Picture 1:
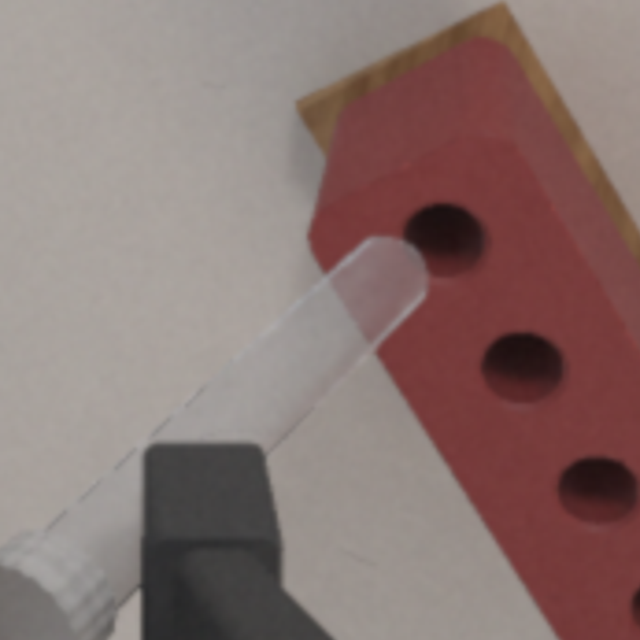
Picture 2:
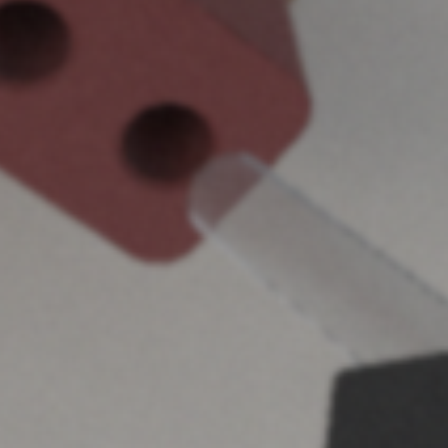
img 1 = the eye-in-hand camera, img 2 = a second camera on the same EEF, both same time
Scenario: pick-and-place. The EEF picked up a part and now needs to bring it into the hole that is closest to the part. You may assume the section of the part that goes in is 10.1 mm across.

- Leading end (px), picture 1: (393, 271)
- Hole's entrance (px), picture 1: (443, 243)
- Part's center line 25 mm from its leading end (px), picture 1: (302, 357)
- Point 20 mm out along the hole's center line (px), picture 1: (439, 308)
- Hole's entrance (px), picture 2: (168, 145)
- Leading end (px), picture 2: (227, 193)
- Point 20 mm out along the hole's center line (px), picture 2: (174, 229)
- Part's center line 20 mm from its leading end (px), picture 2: (302, 253)
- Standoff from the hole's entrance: 13.2 mm
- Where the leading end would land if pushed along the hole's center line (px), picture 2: (220, 140)
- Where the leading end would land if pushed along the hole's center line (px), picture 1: (397, 230)

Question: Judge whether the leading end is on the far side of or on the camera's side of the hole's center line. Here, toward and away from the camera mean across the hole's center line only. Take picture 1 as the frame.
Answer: Camera's side

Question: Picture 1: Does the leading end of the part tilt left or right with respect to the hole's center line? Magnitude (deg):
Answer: 20.8° right

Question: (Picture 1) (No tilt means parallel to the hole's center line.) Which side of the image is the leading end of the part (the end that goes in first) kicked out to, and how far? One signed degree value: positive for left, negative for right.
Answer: -20.8°

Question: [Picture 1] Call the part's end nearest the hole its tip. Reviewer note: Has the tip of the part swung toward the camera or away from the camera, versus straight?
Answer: The tip has swung 3.0° toward the camera.

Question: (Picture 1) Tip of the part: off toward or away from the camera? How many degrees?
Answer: Toward, 3.0°

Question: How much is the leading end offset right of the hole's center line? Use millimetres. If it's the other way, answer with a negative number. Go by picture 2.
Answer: +6.1

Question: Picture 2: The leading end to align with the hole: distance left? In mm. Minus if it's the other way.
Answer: +6.1
